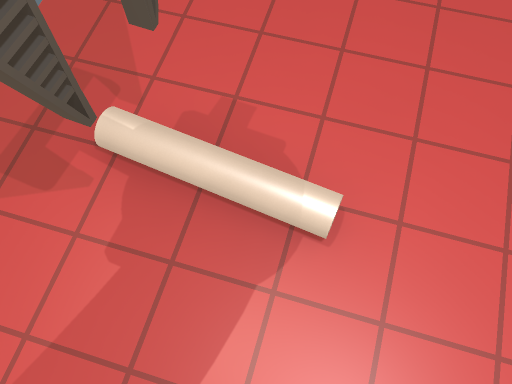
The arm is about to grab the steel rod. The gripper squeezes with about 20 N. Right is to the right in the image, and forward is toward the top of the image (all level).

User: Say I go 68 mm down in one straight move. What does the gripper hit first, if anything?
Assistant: Nothing
